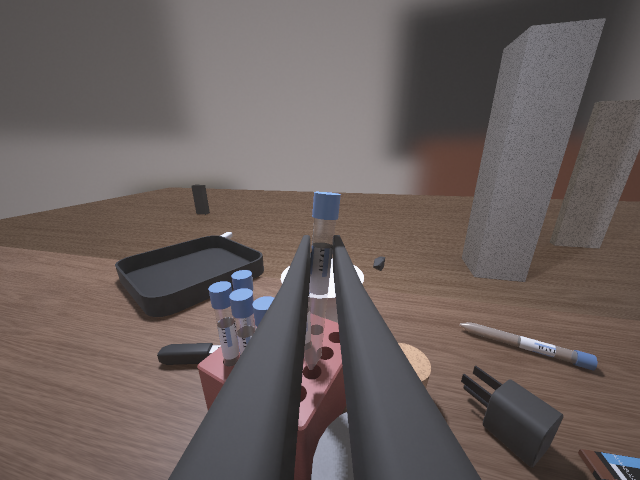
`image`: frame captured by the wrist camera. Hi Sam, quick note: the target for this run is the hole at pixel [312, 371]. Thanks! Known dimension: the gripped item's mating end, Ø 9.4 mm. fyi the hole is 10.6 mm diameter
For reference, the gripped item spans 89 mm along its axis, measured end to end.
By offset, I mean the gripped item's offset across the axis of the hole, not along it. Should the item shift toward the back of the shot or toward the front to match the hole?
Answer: Toward the back
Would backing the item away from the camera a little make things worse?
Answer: No
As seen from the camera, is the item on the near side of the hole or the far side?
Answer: near
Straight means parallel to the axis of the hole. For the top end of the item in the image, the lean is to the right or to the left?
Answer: right
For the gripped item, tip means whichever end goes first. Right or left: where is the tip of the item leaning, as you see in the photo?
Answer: left
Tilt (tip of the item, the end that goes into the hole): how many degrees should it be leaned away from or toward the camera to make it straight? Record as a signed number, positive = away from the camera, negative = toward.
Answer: 5°
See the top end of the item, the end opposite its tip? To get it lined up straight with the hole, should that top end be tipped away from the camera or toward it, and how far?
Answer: Toward the camera, 5 degrees.
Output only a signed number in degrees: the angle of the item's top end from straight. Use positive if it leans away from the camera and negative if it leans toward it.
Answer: 5
